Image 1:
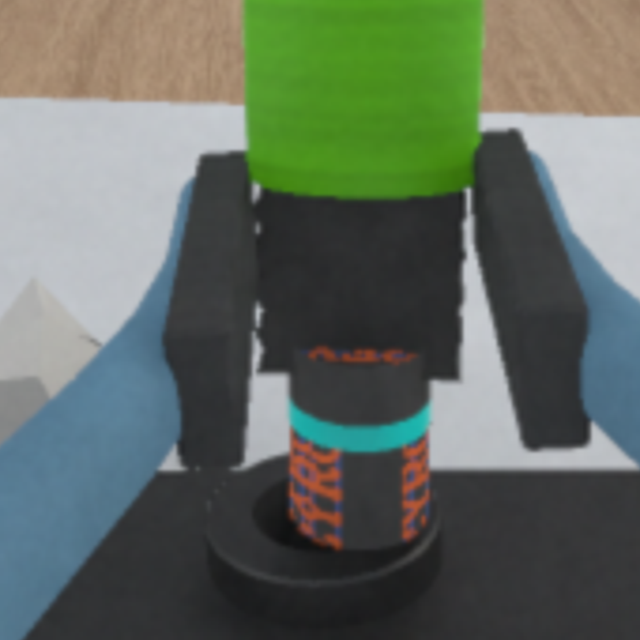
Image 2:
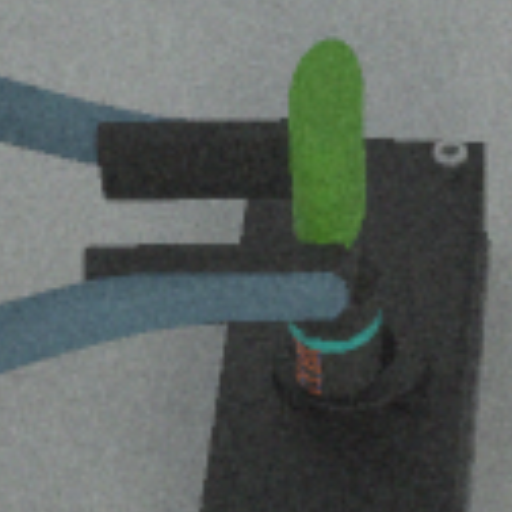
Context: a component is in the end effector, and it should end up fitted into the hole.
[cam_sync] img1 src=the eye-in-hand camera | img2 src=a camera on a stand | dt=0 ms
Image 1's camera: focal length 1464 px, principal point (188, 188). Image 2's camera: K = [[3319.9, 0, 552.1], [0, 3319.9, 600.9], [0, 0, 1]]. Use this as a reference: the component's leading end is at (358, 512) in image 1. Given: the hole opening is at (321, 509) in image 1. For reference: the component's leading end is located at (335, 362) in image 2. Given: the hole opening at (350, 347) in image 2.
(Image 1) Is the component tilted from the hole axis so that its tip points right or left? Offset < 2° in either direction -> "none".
Left
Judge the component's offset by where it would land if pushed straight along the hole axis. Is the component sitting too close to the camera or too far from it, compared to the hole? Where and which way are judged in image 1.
Too close
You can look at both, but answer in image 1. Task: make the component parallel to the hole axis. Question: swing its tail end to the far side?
No
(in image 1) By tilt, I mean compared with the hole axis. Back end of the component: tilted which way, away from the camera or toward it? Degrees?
Away from the camera, 2°
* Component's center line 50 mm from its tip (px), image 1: (361, 49)
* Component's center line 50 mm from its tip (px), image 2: (327, 144)
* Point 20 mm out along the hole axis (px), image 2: (344, 259)
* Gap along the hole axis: 1.0 mm
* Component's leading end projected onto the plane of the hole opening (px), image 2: (335, 366)
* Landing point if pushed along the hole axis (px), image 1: (358, 520)
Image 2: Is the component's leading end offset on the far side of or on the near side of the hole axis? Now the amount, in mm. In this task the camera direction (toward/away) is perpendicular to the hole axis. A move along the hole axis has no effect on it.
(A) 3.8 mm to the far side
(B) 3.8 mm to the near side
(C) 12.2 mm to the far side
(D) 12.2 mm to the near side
B
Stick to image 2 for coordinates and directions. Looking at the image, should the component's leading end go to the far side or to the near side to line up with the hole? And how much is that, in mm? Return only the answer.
Far side, 3.8 mm
